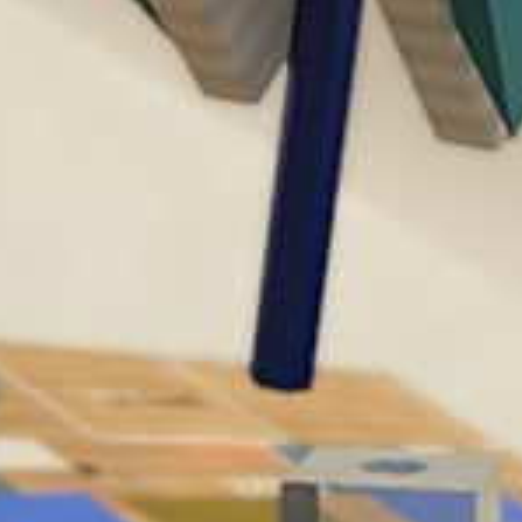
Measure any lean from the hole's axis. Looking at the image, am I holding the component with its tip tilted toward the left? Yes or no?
Yes
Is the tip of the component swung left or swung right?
It's swung left.
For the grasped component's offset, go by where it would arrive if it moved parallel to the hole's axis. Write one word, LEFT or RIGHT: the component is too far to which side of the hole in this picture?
LEFT
